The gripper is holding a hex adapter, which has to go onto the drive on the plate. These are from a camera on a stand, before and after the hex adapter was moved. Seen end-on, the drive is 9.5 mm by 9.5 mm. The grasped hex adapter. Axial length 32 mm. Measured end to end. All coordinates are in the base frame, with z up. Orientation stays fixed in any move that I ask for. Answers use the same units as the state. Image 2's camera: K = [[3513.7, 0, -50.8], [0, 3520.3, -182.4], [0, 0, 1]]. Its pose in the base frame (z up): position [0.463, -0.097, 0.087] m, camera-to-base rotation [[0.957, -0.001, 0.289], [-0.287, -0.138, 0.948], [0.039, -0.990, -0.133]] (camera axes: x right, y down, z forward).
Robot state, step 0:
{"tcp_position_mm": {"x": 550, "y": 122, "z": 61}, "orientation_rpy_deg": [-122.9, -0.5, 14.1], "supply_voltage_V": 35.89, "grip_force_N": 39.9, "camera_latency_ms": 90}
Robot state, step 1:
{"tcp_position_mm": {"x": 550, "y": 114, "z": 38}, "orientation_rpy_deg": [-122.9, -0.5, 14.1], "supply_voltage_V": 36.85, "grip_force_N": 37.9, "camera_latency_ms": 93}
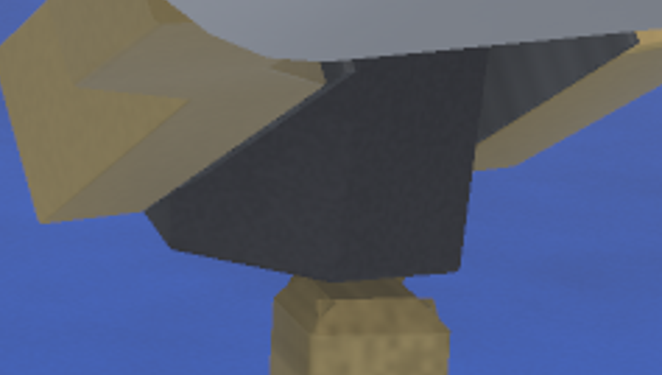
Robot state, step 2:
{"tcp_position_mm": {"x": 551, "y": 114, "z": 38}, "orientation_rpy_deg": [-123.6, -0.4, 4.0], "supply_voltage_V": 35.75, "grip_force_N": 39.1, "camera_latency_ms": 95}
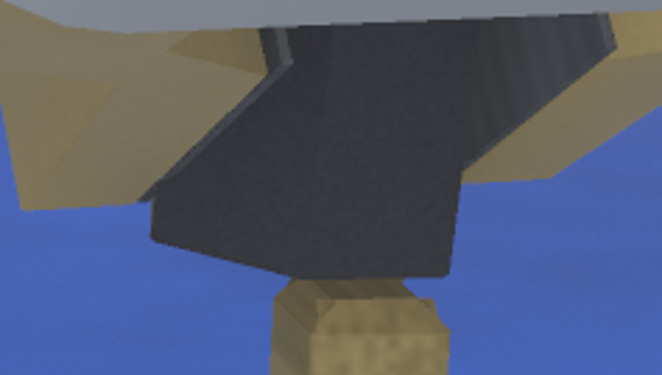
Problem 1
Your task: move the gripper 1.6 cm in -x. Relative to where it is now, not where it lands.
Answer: {"x": -16, "y": 0, "z": 0}
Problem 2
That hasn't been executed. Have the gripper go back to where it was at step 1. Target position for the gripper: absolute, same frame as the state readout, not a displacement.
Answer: {"x": 550, "y": 114, "z": 38}
